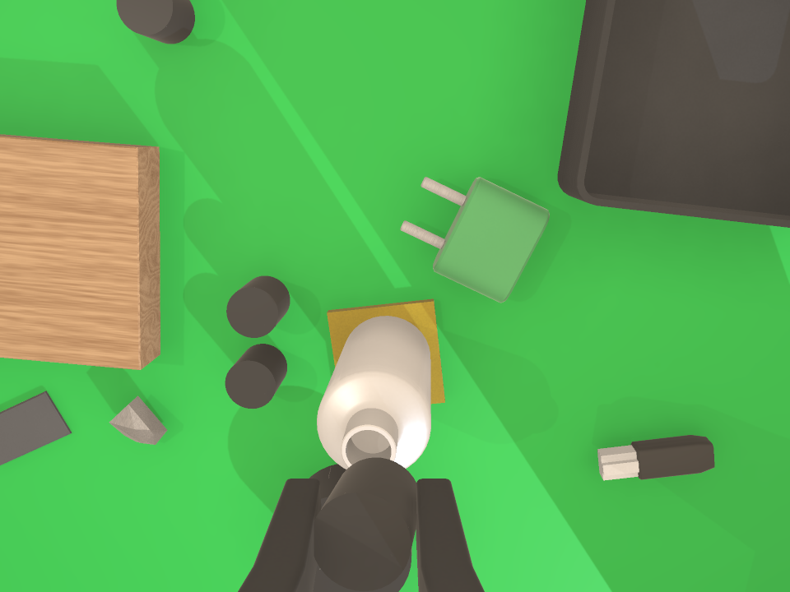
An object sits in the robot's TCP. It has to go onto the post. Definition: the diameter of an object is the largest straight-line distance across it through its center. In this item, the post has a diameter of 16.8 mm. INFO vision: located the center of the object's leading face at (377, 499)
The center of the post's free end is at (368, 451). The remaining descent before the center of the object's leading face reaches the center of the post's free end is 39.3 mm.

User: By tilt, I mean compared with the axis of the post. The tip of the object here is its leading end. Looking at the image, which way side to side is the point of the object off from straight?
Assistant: Right
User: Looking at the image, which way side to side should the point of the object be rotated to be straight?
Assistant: Left
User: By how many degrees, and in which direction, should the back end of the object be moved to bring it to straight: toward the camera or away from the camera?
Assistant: 8.3°, away from the camera
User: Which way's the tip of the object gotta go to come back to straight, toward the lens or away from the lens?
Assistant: Toward
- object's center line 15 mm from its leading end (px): (367, 525)
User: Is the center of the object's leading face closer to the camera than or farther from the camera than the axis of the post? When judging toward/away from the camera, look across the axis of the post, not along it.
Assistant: closer
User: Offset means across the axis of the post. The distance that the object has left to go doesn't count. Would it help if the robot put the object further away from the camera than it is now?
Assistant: Yes
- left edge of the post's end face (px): (340, 446)
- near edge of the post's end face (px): (372, 425)
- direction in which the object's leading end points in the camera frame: [0.13, -0.07, 0.99]
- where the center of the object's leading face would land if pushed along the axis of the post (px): (387, 430)
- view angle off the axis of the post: 26.7°
